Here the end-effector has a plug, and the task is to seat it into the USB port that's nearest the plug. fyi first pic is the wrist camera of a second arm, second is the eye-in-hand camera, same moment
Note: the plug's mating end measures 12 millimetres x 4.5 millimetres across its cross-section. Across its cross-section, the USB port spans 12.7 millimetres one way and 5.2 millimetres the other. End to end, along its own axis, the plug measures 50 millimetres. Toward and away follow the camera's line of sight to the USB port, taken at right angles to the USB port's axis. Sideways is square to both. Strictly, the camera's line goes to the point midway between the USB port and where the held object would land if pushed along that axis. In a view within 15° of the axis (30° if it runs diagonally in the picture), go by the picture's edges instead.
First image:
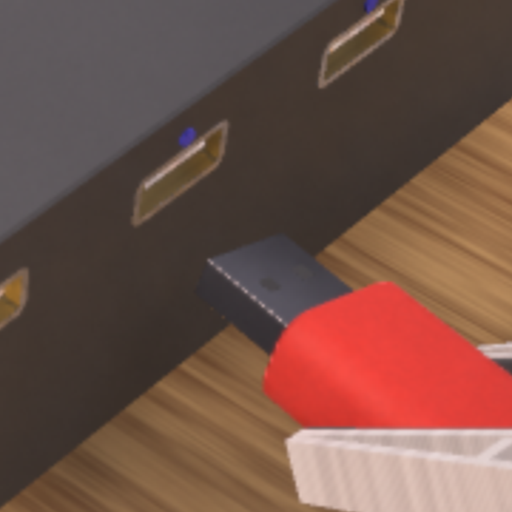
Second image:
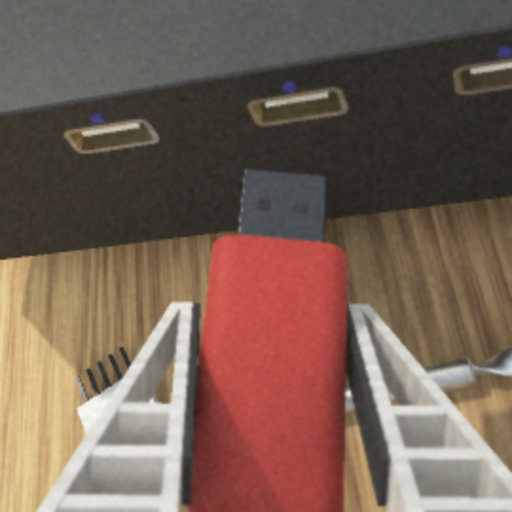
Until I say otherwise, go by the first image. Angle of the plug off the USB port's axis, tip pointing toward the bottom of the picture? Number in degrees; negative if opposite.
-3
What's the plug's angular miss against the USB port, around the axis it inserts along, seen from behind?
18 degrees clockwise
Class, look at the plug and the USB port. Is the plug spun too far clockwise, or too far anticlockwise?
clockwise
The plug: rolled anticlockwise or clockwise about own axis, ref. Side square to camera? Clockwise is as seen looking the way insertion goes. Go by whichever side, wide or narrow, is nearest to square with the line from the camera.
anticlockwise
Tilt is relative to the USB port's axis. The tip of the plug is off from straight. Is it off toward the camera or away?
away
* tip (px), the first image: (237, 261)
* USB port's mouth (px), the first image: (180, 172)
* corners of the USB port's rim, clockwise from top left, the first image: (142, 185), (222, 126), (217, 160), (137, 220)
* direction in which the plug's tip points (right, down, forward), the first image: [-0.60, -0.50, 0.62]
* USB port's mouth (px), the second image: (297, 107)
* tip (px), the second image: (284, 179)
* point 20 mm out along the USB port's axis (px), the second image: (301, 225)
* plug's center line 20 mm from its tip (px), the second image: (275, 309)
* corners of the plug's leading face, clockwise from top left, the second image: (244, 167), (326, 175), (323, 190), (243, 183)
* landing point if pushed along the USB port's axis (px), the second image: (283, 120)
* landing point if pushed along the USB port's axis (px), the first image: (159, 204)
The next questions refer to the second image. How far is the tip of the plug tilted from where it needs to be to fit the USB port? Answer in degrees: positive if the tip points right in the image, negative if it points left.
+4°
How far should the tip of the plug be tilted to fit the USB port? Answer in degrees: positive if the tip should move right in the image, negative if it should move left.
-4°
